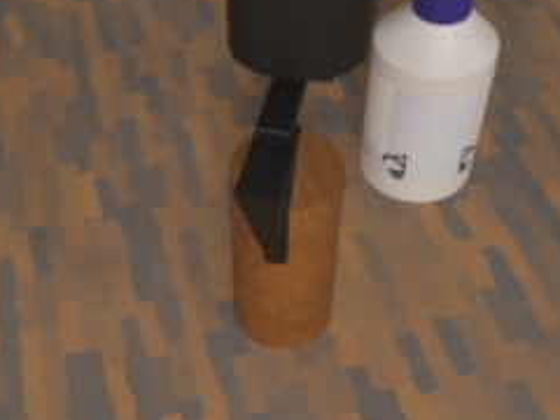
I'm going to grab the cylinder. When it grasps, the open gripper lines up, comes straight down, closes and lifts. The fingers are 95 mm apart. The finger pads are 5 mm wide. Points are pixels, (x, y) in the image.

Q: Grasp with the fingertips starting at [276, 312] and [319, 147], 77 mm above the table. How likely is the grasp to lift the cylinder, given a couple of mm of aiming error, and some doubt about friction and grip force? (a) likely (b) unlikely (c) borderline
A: c
